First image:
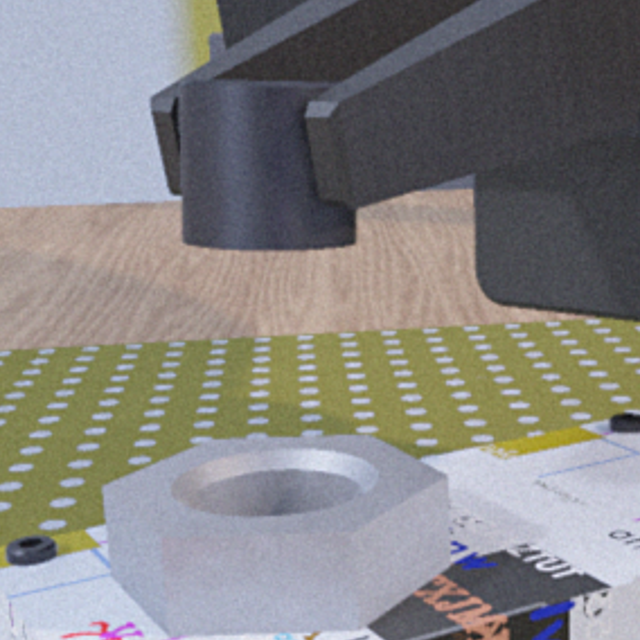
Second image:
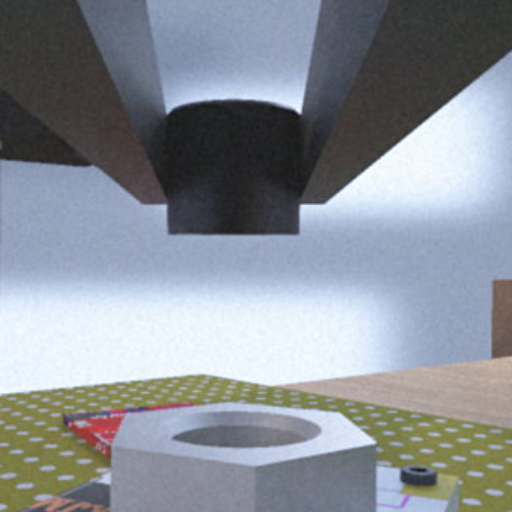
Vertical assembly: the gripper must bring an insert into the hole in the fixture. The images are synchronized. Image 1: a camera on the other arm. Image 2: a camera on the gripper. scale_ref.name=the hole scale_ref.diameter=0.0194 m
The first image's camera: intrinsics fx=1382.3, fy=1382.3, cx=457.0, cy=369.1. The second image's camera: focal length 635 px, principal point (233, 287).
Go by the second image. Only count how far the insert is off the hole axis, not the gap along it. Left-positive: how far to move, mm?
-1.1 mm
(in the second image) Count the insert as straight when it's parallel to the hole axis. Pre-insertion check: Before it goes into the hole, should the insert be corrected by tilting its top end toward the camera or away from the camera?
Its top end should be tilted 4° away from the camera.
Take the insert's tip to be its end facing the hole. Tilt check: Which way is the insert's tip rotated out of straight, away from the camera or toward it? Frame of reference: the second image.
The tip is rotated 4° away from the camera.
